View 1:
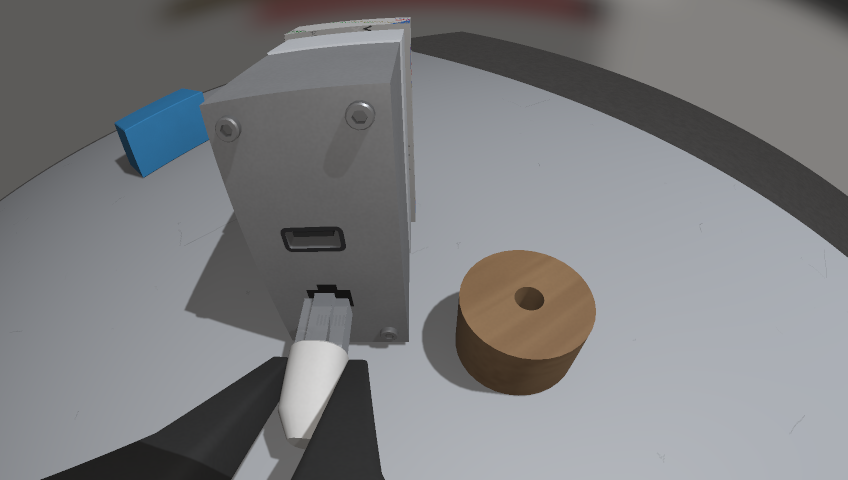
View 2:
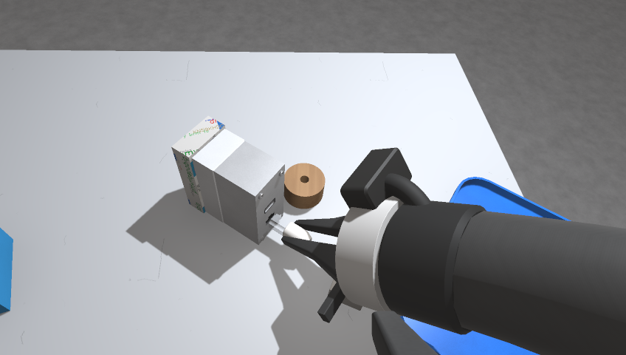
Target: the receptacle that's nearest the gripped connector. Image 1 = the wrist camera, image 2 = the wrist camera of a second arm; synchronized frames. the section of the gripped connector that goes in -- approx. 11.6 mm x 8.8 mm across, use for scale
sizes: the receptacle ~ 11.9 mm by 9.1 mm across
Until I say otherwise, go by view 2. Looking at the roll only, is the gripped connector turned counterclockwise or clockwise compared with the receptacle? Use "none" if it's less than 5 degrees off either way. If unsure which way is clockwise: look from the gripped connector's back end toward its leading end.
none
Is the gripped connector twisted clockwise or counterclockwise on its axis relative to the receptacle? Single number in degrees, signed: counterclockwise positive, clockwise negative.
0
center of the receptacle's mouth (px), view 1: (330, 298)
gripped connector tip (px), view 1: (329, 305)
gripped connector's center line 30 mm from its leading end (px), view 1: (312, 413)
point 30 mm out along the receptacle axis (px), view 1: (312, 403)
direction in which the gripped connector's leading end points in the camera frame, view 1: [-0.04, -0.66, 0.75]
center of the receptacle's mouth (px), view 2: (270, 218)
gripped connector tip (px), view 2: (272, 220)
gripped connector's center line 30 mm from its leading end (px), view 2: (301, 238)
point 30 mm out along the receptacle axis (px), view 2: (299, 236)
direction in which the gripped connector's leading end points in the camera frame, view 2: [-0.84, -0.47, 0.26]
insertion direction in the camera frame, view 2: [-0.84, -0.47, 0.27]
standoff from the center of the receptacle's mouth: 2 mm
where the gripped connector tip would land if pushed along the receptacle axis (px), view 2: (270, 218)
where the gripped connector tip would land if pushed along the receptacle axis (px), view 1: (330, 298)
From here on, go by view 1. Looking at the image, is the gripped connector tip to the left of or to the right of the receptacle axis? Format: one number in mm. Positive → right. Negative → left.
0
